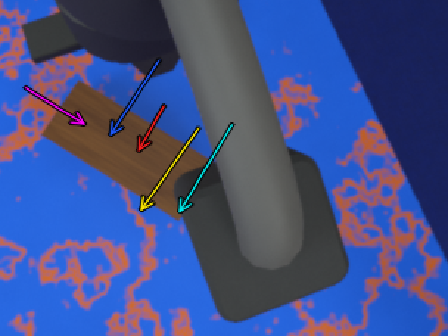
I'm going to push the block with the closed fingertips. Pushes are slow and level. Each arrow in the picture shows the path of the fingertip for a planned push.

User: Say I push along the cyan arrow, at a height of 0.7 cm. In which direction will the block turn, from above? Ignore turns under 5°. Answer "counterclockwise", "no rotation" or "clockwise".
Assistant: clockwise
